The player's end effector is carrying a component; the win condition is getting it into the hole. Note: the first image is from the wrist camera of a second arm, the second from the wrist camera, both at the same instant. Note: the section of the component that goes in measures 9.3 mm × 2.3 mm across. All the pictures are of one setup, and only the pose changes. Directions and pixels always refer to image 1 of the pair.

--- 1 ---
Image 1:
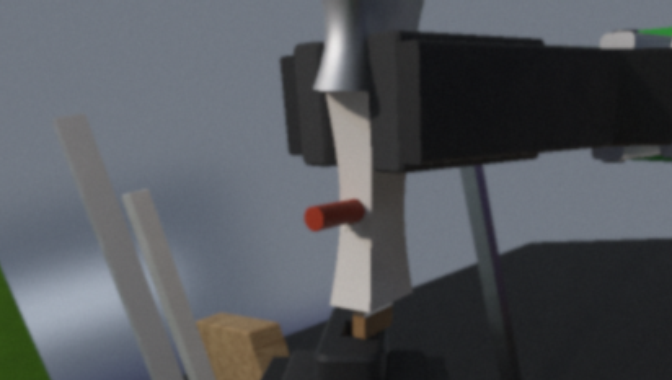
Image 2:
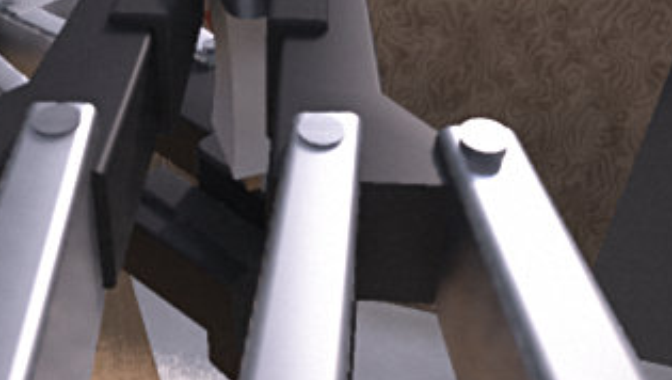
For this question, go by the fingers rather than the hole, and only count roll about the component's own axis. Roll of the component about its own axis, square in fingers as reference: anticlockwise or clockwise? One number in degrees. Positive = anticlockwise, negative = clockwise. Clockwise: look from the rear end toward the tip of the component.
+21
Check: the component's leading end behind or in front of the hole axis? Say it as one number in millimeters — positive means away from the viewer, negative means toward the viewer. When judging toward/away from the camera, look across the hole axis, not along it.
-3.1
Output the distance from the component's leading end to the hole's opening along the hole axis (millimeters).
0.2 mm

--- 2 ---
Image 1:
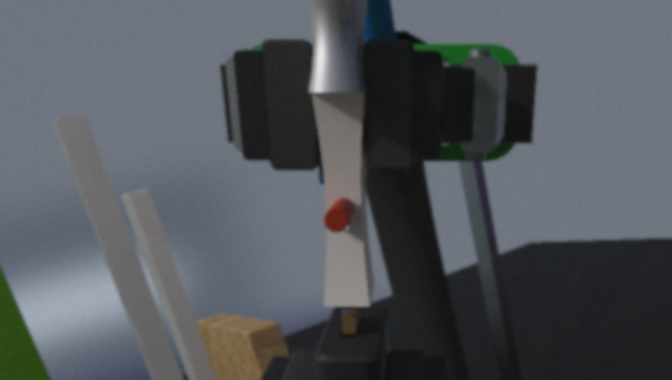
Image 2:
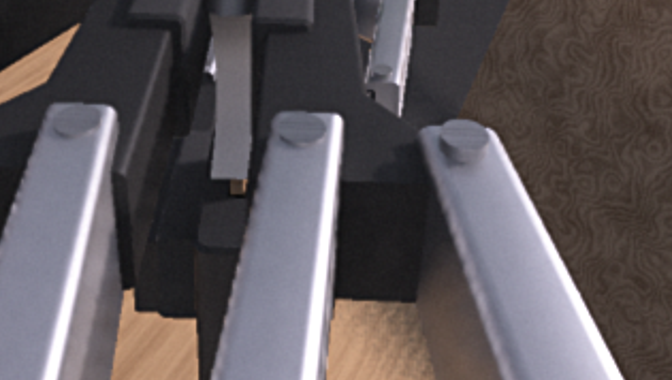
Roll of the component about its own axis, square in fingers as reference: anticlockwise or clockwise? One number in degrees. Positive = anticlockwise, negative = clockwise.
0
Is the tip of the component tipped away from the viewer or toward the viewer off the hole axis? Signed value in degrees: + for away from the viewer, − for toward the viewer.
0
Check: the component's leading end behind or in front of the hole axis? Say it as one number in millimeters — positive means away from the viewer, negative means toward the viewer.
0.0
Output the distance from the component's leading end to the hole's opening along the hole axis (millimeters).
0.1 mm

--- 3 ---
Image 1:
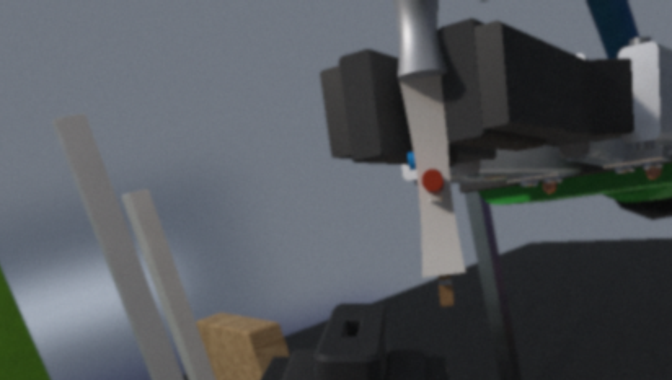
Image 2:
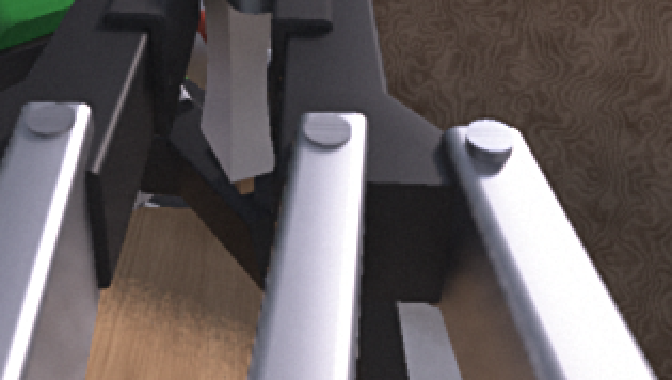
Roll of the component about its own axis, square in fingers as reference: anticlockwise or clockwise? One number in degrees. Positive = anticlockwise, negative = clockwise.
+26
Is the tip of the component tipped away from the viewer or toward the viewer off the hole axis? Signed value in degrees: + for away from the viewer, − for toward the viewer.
-10
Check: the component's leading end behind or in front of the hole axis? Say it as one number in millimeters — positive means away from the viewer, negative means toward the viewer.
+7.6
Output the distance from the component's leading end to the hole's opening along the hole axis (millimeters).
2.3 mm

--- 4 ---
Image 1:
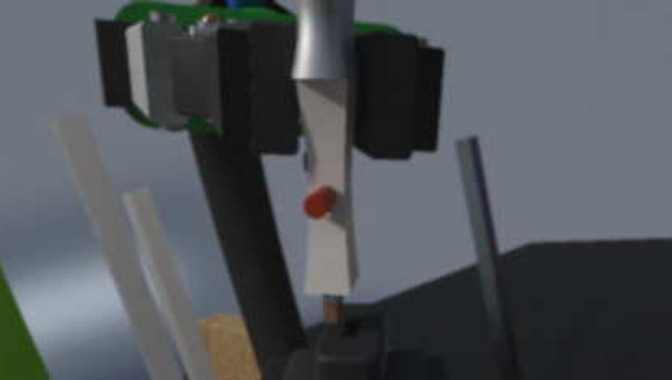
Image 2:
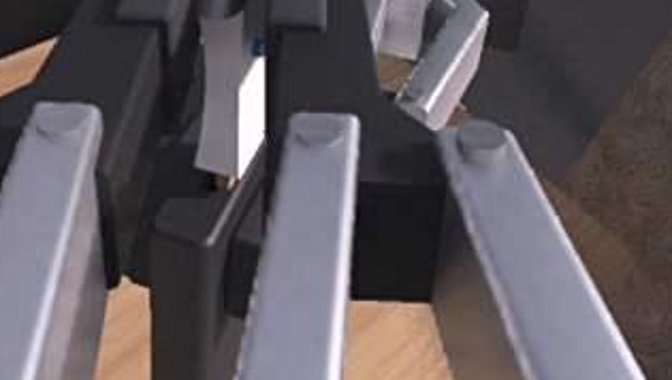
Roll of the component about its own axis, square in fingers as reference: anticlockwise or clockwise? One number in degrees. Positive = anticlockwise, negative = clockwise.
-17
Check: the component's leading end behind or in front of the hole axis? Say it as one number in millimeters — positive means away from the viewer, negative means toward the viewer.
+1.2
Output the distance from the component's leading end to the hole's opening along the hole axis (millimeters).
1.9 mm
